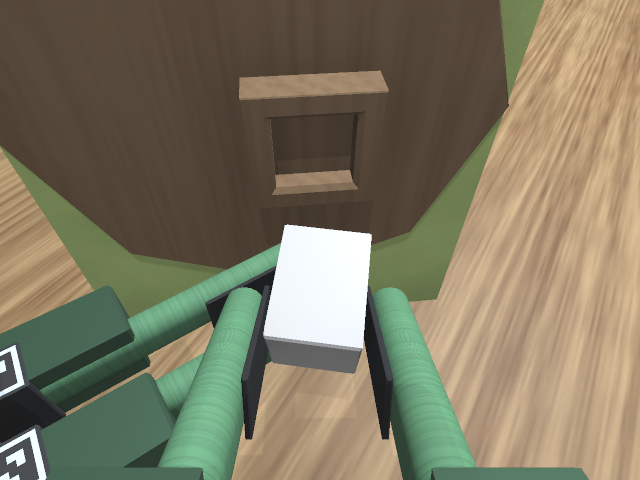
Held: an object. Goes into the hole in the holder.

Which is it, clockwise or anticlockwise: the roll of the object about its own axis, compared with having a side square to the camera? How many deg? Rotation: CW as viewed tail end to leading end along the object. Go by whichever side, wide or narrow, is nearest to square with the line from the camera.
Anticlockwise, 3°

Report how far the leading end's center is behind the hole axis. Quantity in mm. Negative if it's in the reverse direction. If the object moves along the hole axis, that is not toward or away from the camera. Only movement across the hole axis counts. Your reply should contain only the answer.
15

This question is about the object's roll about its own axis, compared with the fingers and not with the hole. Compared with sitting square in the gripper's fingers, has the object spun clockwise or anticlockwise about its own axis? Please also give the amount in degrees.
0°

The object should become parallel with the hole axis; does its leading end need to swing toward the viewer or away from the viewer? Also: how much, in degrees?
Away, 10°

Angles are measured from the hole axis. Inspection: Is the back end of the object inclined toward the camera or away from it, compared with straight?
The back end is inclined 10° away from the camera.

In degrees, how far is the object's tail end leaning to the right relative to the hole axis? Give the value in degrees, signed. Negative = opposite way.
-15

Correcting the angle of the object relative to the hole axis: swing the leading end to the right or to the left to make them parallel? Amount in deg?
Left, 15°
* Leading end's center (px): (327, 249)
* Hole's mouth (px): (315, 156)
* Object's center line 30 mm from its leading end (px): (315, 339)
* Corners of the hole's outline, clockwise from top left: (270, 122), (359, 117), (353, 185), (276, 190)
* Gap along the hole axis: 30 mm
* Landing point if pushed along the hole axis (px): (317, 189)
